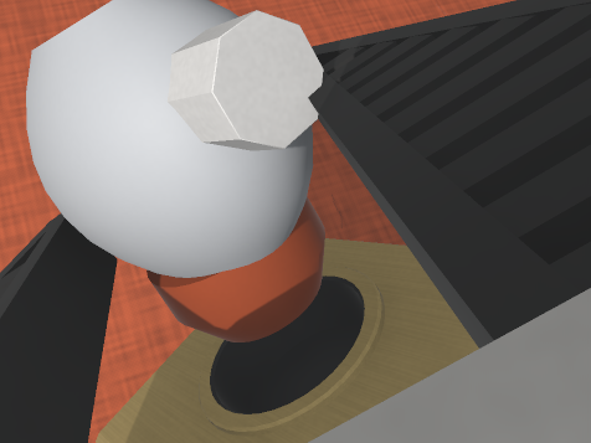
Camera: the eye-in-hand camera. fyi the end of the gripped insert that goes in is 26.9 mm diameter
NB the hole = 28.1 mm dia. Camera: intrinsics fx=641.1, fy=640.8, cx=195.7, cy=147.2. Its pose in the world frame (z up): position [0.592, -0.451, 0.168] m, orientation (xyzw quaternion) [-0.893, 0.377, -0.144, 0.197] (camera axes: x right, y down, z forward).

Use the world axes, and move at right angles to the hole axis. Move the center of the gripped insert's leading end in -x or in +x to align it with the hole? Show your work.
Move right ≈ -1.8 mm, along [0.93, -0.19, 0.31]
Move away from the camera ≈ 0.9 mm, along [0.36, 0.48, -0.80]
x: -1.8 × 0.93 + 0.9 × 0.36 = -1.4 mm
=> -x
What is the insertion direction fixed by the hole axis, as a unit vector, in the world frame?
[0.00, -0.86, -0.51]
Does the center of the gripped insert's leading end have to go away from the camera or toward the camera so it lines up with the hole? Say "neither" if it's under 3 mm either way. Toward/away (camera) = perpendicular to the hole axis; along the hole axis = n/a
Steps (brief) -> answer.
Tip at (267, 298), hole at (283, 339)
Gap along the axis ≈ 8.0 mm
Pushed straight in, it lands at (294, 334)
Its miss has a component of 3.2 px toward the camera
Scale that way ≈ 3.46 px/mm
Offset = 3.2 / 3.46 = 0.9 mm
=> neither
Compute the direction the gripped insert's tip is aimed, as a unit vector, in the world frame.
[-0.06, -0.84, -0.55]
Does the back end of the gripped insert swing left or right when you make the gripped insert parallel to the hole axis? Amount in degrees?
left, 4°
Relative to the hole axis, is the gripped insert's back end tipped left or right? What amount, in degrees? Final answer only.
right, 4°
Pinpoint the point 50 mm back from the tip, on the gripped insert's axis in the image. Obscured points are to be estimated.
(92, 22)
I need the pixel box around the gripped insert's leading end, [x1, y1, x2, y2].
[215, 259, 321, 342]
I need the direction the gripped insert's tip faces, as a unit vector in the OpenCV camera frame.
[0.51, 0.82, 0.26]
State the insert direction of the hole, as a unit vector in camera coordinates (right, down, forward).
[0.57, 0.78, 0.24]
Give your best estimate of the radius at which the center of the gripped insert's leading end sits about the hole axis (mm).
2.0 mm
